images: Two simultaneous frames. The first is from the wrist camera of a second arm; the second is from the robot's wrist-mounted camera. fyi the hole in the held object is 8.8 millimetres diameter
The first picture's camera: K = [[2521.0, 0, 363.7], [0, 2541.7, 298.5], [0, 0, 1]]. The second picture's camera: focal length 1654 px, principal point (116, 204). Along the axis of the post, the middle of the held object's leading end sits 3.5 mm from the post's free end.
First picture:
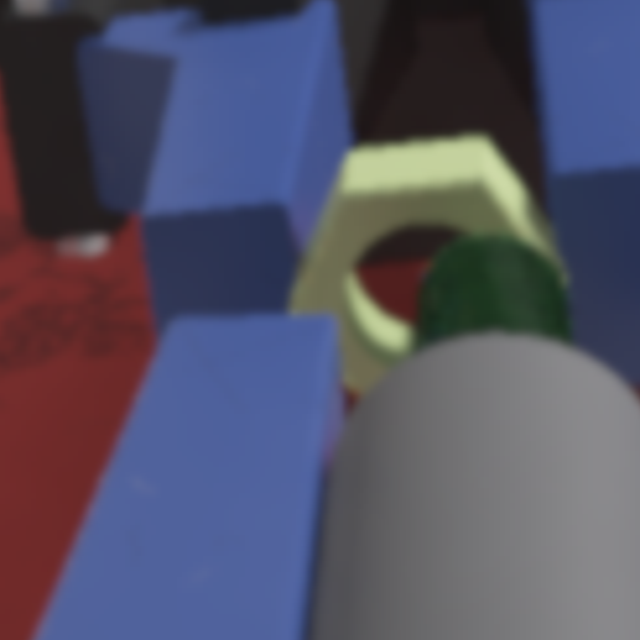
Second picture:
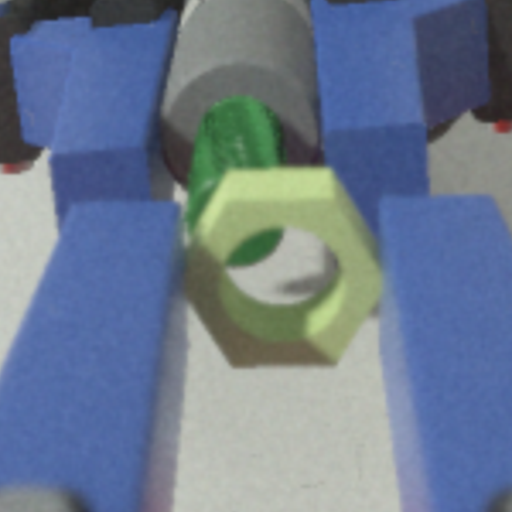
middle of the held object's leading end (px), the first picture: (427, 300)
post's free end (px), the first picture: (491, 302)
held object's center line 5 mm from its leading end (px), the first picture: (428, 267)
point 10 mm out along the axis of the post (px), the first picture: (489, 235)
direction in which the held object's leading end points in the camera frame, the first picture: [-0.03, 0.36, -0.93]
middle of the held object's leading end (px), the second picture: (281, 250)
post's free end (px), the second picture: (235, 222)
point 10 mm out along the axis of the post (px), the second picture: (232, 271)
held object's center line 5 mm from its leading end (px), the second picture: (281, 275)
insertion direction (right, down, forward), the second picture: [0.09, -0.34, 0.94]
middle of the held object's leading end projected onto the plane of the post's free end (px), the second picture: (281, 233)
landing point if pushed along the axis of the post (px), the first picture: (426, 325)
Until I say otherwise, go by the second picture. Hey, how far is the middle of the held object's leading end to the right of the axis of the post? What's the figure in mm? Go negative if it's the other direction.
3.5
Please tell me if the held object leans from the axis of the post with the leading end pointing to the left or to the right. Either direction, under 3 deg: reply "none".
none
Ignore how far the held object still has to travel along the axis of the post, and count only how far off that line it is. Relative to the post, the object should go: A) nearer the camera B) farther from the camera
A
